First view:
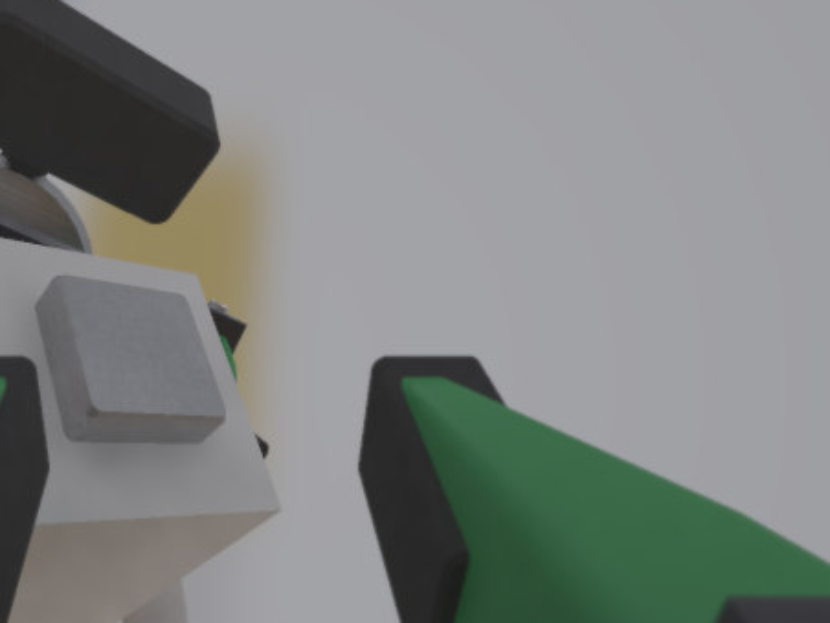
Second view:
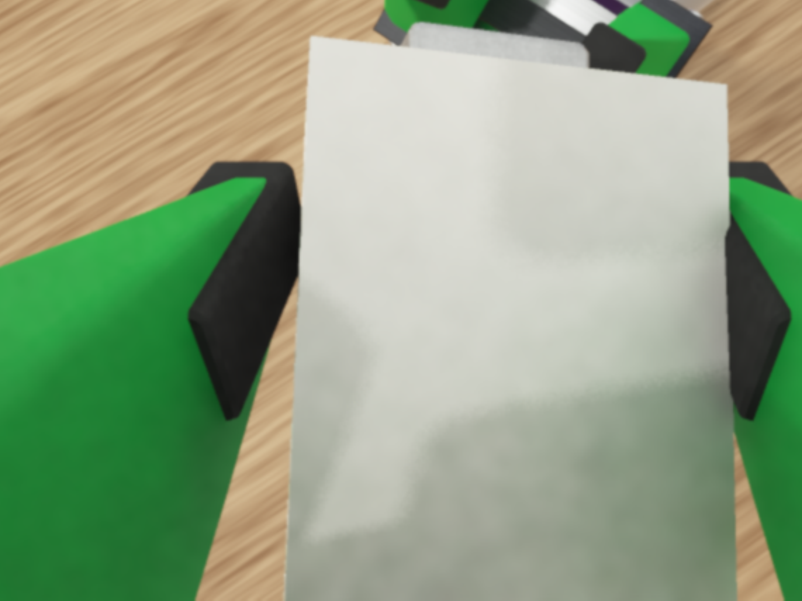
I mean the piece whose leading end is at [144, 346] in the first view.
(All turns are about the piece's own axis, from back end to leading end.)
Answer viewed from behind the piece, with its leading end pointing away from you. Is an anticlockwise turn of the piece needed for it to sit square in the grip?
yes
